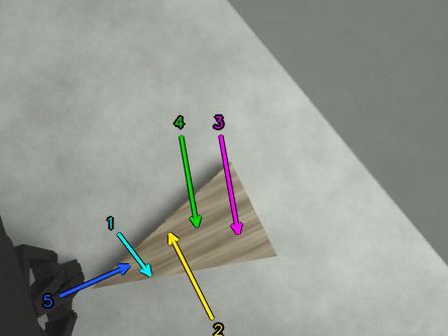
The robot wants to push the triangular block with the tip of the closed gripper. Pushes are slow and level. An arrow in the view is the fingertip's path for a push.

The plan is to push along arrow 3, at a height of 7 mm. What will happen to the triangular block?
It slides, and turns clockwise by about 45° (seen from above).
